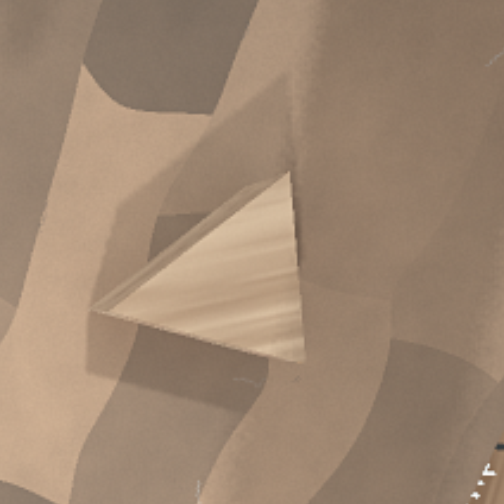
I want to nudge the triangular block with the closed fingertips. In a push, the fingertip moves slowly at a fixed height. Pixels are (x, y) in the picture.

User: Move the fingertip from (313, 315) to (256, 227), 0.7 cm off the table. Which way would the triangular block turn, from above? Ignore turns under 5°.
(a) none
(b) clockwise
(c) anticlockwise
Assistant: c

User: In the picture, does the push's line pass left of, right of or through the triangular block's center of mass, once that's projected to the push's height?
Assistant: Right of it

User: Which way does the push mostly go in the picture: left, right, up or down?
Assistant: up
